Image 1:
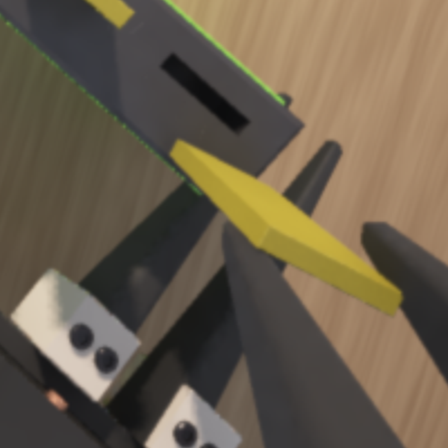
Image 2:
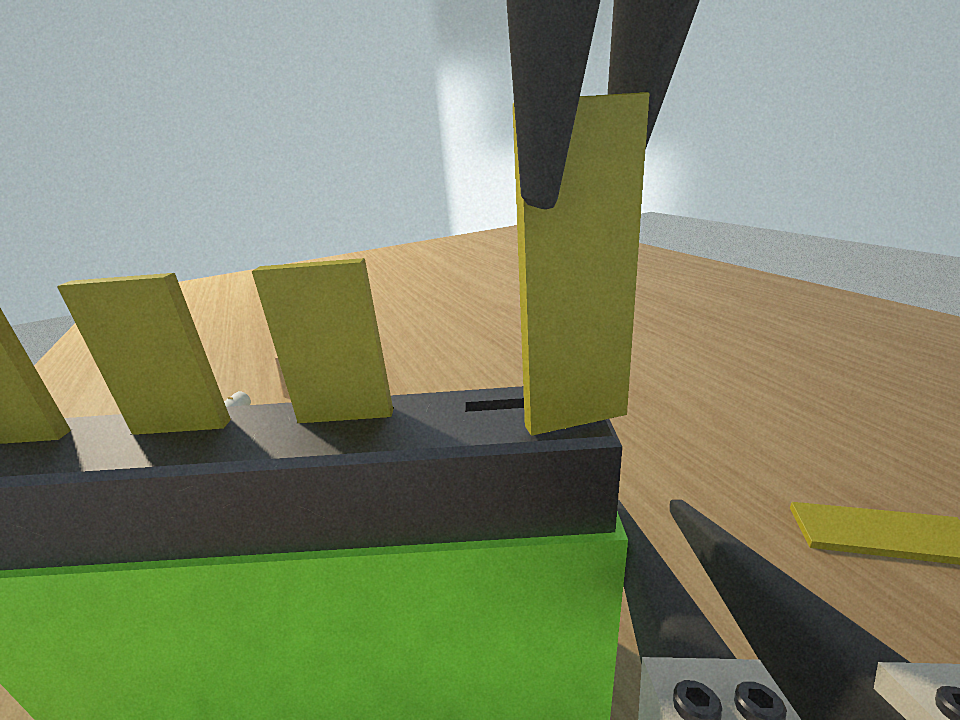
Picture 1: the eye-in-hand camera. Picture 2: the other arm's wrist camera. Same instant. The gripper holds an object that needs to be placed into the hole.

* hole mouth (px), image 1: [205, 94]
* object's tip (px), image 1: [219, 170]
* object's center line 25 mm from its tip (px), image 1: [254, 202]
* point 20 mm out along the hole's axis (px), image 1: [228, 112]
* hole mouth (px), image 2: [512, 403]
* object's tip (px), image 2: [576, 421]
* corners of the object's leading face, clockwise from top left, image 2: [524, 426], [617, 407], [627, 415], [531, 436]
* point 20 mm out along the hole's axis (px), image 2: [509, 327]
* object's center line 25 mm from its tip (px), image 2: [578, 312]
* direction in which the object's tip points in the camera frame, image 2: [0.07, 0.91, 0.41]
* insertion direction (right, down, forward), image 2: [0.07, 0.89, 0.45]
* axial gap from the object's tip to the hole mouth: 0.9 mm
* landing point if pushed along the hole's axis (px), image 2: [576, 424]
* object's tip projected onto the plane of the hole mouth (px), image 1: [218, 169]
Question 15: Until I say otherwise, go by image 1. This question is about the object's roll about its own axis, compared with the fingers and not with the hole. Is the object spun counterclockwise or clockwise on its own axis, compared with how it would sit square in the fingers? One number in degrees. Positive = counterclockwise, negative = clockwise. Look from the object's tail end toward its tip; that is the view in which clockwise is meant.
-27
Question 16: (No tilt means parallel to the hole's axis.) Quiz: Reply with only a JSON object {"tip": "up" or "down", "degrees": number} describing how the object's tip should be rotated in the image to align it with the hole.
{"tip": "up", "degrees": 2}
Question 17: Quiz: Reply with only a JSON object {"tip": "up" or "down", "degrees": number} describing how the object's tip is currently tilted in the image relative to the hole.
{"tip": "down", "degrees": 2}
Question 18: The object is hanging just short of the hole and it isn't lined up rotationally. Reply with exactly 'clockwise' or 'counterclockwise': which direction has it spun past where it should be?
counterclockwise
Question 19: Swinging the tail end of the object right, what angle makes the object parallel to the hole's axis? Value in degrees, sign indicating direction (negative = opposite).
-1
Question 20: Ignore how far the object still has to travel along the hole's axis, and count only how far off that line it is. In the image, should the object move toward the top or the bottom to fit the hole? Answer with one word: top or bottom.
top
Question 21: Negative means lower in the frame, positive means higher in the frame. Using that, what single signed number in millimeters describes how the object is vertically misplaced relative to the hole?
-16.5 mm
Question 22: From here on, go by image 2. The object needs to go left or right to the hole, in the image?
Left
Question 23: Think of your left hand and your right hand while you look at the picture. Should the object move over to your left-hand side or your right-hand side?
It should move over to the left-hand side.
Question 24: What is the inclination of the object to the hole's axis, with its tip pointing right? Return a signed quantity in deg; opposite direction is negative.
0
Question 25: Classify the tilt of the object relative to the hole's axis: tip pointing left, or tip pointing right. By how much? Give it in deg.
0°
